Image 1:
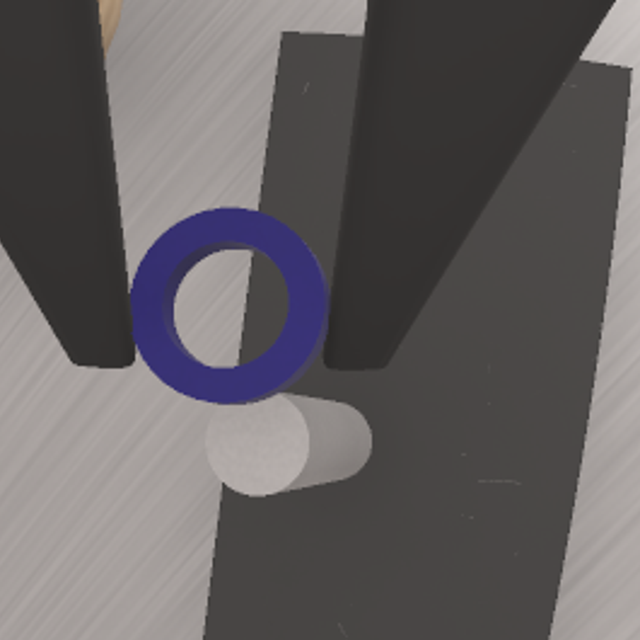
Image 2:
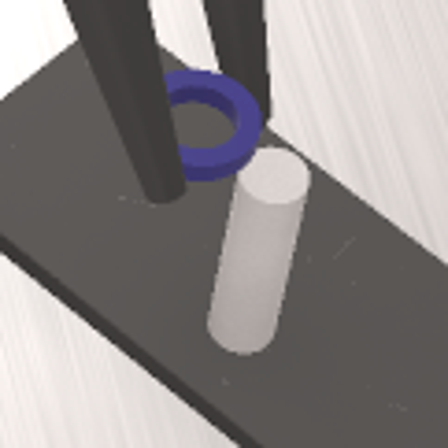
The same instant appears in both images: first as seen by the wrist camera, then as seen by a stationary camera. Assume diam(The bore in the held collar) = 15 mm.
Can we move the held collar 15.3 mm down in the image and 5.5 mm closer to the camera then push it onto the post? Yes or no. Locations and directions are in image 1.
No. Tilt the held collar's rear end 2 degrees down in the image, pivoting on its leading end. Then make that move, and guide it straight on.
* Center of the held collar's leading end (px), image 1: (234, 309)
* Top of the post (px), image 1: (256, 442)
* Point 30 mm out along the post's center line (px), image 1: (173, 445)
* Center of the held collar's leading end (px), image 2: (195, 133)
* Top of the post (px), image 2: (274, 175)
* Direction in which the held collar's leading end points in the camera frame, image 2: [-0.06, 0.63, 0.77]
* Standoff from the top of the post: 1.7 mm
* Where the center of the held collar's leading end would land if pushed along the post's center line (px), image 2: (194, 139)
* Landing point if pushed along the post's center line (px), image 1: (238, 311)
